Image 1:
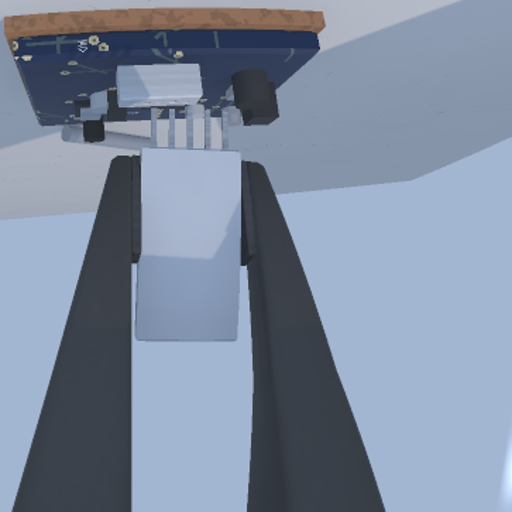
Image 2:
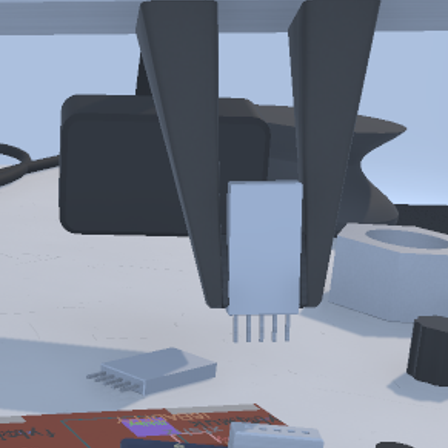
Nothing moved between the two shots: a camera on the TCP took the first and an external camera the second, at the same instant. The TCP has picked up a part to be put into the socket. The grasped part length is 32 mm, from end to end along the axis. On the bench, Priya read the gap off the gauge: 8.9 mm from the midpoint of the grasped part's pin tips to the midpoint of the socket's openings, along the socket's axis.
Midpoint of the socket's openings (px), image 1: (160, 102)
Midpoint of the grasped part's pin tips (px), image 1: (189, 110)
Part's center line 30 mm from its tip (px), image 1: (185, 327)
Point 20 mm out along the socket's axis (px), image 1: (169, 205)
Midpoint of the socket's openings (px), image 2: (277, 429)
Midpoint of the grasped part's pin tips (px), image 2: (261, 341)
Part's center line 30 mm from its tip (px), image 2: (264, 191)
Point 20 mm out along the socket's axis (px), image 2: (291, 323)
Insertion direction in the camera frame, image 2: [-0.09, 0.97, 0.21]
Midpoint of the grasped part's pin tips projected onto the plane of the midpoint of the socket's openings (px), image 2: (255, 384)
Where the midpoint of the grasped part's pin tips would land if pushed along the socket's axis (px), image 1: (182, 52)

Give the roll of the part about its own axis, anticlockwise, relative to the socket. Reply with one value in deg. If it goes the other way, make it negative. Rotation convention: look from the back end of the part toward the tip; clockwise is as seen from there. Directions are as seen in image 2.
2

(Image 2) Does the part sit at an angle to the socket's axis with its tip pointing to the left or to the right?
Right

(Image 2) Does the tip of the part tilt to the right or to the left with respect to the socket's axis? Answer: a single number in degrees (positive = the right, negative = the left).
6

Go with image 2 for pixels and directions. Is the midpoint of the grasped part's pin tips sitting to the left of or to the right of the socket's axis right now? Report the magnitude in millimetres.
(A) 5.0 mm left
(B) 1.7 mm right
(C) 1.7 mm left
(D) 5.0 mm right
A

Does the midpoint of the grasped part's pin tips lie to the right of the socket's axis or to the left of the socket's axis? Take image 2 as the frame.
Left

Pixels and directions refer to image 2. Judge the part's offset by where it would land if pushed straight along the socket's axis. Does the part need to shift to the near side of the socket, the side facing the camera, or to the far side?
near

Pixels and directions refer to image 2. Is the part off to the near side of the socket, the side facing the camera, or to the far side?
far

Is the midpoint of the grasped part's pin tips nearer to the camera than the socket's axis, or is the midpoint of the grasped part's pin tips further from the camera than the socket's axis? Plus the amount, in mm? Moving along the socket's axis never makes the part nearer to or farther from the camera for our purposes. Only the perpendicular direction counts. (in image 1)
Nearer, 24.9 mm

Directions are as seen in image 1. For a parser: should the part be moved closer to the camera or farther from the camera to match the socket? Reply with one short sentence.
It should be moved farther from the camera.

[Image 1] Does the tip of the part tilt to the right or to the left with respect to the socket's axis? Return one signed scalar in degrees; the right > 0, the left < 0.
5

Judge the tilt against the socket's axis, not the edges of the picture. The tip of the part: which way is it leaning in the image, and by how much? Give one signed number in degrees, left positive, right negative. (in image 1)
-5°
